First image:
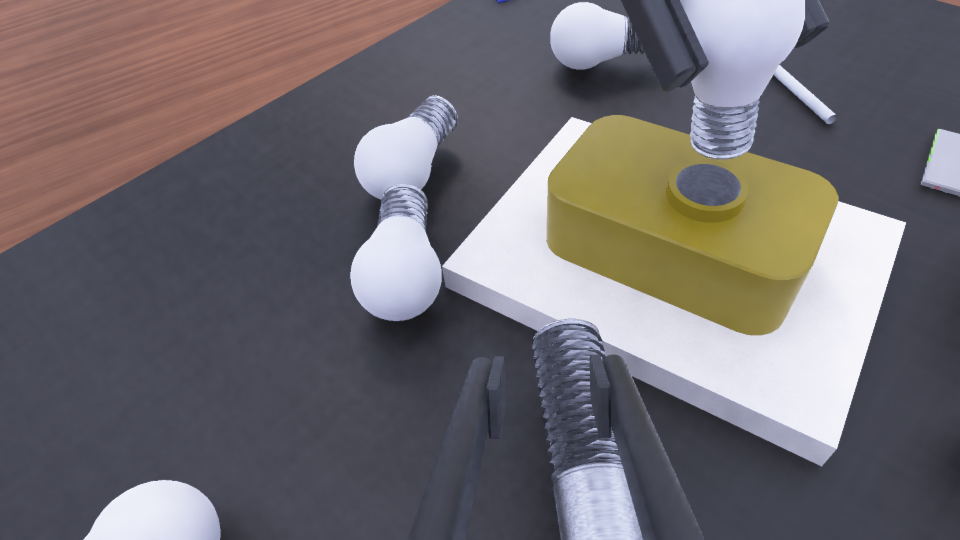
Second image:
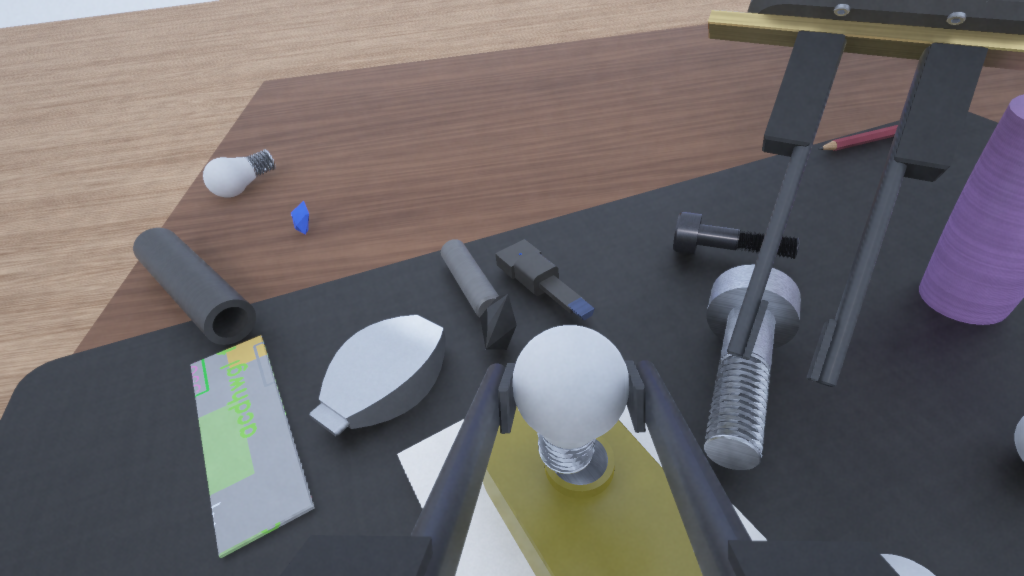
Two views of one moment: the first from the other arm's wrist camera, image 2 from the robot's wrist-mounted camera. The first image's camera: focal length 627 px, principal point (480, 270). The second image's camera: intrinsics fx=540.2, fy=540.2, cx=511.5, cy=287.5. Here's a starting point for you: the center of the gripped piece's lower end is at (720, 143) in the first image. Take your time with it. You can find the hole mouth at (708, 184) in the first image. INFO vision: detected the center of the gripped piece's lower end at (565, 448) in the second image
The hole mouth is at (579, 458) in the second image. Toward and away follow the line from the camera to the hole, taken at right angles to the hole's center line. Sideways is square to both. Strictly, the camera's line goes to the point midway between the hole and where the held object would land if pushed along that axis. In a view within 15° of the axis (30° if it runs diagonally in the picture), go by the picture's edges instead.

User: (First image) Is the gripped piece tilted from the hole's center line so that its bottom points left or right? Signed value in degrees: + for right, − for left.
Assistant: 6
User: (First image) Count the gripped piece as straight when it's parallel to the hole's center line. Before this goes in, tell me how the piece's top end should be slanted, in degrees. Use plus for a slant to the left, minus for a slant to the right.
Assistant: -6°
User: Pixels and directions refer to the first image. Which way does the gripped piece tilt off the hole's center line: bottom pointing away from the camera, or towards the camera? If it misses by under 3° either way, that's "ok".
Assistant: ok
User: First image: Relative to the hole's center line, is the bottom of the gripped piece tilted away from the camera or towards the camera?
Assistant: towards
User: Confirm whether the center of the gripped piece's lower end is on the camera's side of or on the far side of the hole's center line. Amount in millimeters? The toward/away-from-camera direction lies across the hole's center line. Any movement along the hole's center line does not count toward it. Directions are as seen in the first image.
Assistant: far side, 5 mm
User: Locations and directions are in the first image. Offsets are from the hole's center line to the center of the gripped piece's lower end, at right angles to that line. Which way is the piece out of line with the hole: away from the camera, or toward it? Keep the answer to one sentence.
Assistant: It is out of line away from the camera.
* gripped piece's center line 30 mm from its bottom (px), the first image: (734, 42)
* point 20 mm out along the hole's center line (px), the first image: (724, 128)
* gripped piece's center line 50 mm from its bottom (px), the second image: (572, 349)
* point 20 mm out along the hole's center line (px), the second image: (578, 421)
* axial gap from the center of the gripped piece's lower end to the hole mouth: 11 mm
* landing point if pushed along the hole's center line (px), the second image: (566, 468)
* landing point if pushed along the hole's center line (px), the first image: (712, 173)
